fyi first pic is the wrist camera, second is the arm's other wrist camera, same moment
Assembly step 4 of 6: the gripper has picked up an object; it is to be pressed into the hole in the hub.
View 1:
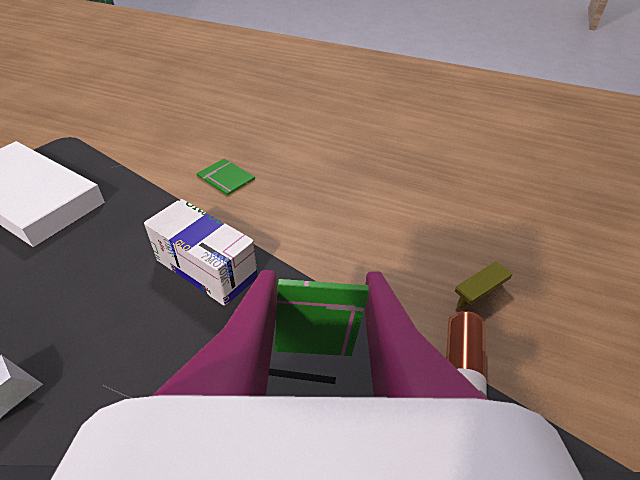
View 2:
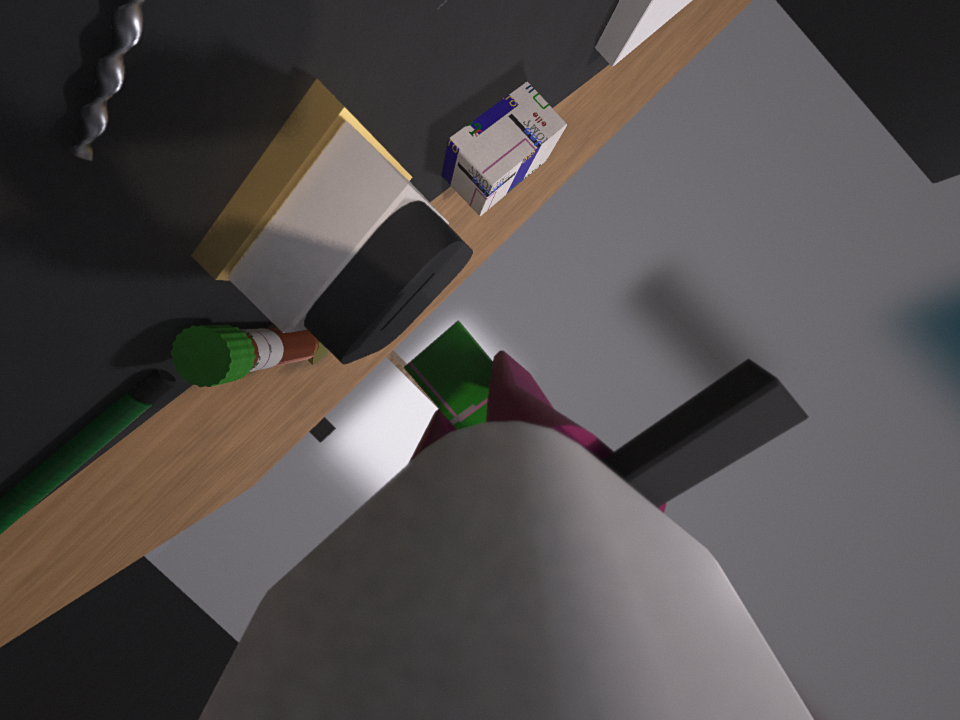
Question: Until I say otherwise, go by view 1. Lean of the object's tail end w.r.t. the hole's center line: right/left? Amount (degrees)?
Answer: right, 5 degrees

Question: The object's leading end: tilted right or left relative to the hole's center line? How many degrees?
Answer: left, 5 degrees

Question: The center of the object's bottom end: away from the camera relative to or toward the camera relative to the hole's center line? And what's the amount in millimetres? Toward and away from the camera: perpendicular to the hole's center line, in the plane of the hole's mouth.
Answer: away, 1 mm

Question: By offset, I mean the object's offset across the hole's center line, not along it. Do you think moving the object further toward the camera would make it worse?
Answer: No

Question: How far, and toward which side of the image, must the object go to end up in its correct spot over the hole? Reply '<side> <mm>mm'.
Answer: left 5mm

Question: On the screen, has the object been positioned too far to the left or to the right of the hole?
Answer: It has been positioned too far to the right.

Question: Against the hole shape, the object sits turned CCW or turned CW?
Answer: CCW

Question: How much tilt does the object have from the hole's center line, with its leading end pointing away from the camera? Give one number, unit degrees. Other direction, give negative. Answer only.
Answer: 0
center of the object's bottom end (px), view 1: [313, 351]
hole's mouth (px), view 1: [298, 375]
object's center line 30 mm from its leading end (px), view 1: [323, 289]
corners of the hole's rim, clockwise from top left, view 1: [263, 367], [336, 377], [335, 384], [261, 374]
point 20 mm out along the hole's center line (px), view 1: [297, 342]
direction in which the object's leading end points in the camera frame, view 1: [-0.10, 0.71, 0.70]
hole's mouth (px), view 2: [407, 302]
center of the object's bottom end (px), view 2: [430, 344]
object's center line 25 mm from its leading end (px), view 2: [481, 404]
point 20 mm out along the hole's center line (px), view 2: [453, 349]
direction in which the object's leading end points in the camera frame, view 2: [-0.64, -0.76, -0.09]
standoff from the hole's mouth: 14 mm
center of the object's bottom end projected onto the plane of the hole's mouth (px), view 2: [398, 312]
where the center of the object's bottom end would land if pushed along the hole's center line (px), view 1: [313, 373]

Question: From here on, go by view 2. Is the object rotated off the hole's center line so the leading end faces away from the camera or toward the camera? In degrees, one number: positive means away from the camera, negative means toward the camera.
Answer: -2

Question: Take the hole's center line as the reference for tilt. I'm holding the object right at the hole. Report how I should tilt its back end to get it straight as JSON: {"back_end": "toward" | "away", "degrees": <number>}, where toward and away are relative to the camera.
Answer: {"back_end": "toward", "degrees": 2}
